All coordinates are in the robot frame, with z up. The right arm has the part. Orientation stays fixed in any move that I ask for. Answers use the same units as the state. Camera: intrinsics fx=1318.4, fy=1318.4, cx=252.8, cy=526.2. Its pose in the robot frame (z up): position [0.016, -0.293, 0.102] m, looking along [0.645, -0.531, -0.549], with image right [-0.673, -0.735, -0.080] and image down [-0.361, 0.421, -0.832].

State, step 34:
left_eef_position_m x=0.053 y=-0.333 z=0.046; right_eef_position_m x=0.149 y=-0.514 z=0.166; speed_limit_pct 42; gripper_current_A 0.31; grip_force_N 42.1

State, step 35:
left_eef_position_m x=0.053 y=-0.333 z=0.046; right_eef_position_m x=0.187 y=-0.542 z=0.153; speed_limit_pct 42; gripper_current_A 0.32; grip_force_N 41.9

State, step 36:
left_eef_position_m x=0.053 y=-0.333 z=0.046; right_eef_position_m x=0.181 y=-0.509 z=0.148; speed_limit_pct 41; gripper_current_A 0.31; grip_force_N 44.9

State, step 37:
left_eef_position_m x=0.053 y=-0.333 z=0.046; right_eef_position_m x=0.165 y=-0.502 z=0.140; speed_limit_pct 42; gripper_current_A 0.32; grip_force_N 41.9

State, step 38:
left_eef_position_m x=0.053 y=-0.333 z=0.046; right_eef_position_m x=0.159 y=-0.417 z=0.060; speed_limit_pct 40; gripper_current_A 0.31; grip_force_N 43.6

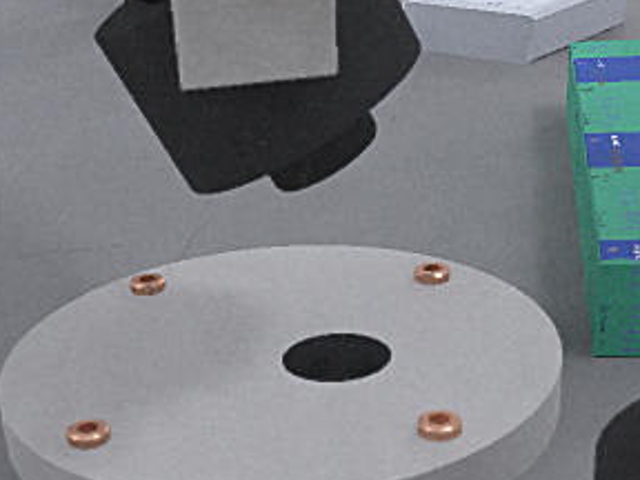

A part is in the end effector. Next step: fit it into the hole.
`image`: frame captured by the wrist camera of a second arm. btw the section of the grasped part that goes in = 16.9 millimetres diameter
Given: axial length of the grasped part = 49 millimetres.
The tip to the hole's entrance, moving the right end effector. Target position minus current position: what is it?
x=0.000 y=0.000 z=-0.032
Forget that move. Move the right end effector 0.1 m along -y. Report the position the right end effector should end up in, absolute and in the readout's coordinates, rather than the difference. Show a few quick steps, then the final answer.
Now at x=0.159 y=-0.417 z=0.060
Move by x=0.000 y=-0.100 z=0.000
x: 0.159 + 0.000 = 0.159
y: -0.417 - 0.100 = -0.517
z: 0.060 + 0.000 = 0.060
=> x=0.159 y=-0.517 z=0.060
